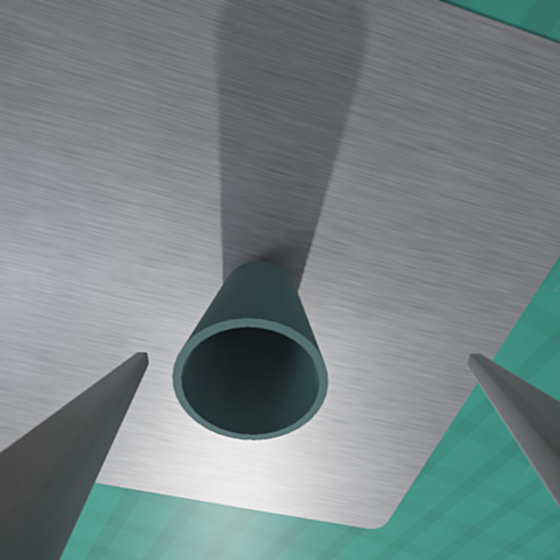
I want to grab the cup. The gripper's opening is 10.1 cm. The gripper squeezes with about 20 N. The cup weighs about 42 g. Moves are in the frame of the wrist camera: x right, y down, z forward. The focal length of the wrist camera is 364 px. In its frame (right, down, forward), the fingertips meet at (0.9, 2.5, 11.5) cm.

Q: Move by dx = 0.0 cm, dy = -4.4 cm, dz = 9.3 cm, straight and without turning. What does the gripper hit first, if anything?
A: The cup

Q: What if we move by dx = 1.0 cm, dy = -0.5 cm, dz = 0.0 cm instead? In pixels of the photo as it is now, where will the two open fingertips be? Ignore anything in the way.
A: (179, 342) and (498, 343)

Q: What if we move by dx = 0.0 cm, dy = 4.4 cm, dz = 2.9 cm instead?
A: (175, 453) and (431, 454)
